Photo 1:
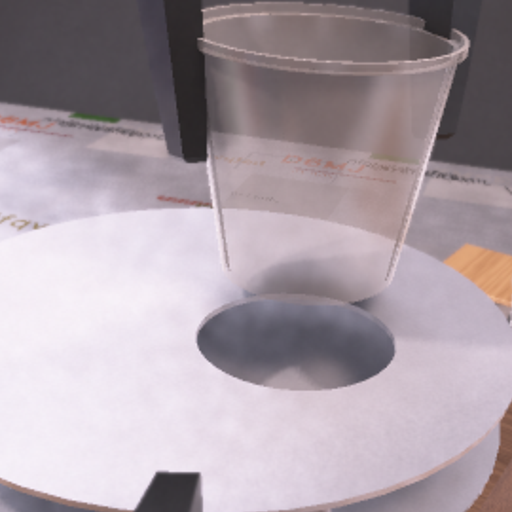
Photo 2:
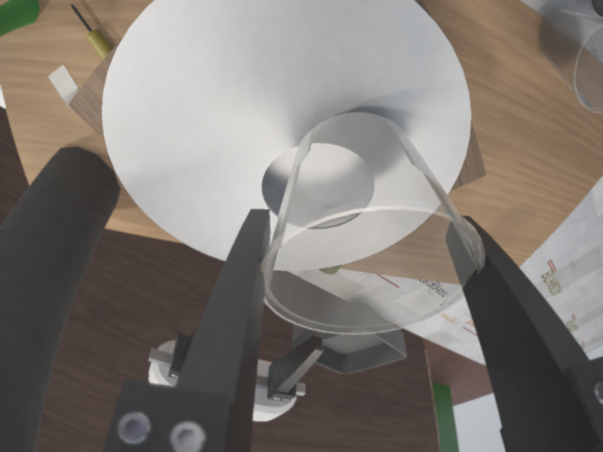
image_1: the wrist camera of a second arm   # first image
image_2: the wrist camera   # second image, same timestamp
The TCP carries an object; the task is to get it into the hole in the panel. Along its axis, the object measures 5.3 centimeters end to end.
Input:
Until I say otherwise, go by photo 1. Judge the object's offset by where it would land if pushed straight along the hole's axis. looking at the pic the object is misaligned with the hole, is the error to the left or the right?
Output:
to the right
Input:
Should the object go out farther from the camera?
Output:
No
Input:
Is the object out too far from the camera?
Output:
Yes
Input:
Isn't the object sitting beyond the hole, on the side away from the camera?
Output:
Yes
